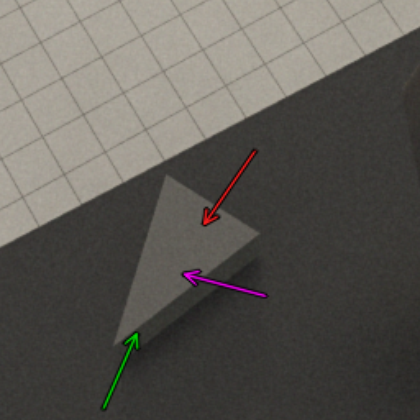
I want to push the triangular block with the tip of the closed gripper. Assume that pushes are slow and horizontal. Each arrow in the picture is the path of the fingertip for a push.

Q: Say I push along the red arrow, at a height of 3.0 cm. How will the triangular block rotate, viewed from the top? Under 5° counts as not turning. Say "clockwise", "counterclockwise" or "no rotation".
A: no rotation
